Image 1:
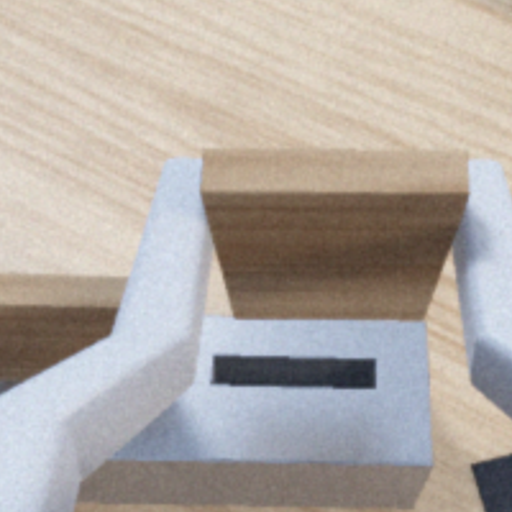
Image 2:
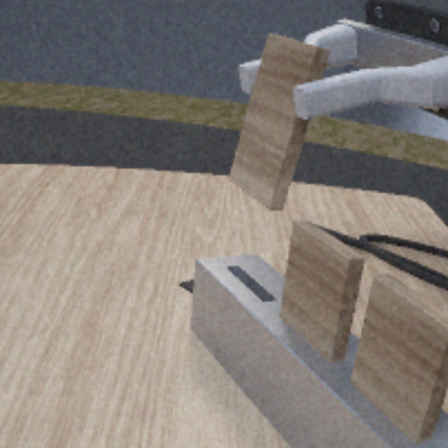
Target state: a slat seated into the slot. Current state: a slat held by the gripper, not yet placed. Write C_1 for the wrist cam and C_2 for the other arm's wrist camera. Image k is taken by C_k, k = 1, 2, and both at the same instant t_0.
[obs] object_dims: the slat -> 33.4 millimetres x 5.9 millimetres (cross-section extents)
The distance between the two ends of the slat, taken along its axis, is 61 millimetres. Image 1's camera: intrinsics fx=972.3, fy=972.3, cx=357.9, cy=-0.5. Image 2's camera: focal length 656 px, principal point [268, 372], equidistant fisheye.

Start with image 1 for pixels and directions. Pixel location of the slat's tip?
[329, 303]
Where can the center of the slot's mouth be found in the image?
[294, 371]
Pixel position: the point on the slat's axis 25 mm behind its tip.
[331, 260]
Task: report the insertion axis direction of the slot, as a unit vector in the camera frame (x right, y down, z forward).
[-0.08, 0.65, 0.76]
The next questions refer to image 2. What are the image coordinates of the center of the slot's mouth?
[250, 282]
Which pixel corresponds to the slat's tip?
[254, 195]
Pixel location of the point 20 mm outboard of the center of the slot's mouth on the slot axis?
[256, 236]
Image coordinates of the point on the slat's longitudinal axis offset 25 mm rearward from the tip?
[271, 133]
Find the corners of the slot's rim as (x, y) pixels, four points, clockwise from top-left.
[224, 267], [238, 265], [278, 300], [263, 302]
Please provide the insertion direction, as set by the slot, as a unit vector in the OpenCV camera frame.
[-0.12, 0.84, 0.53]
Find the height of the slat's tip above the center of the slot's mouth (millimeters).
35.0
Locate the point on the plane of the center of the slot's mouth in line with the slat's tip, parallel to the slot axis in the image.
[244, 277]
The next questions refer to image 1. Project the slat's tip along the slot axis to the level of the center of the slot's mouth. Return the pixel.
[320, 373]
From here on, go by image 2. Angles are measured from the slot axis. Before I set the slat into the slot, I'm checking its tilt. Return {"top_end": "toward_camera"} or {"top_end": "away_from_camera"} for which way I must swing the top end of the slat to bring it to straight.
{"top_end": "toward_camera"}
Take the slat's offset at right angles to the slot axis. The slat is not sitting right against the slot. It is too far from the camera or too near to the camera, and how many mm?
Too far from the camera, by 4.7 mm.
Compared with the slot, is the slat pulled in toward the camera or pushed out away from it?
Pushed out
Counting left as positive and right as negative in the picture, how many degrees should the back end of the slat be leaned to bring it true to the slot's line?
8°
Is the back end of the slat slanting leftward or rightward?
It slants rightward.
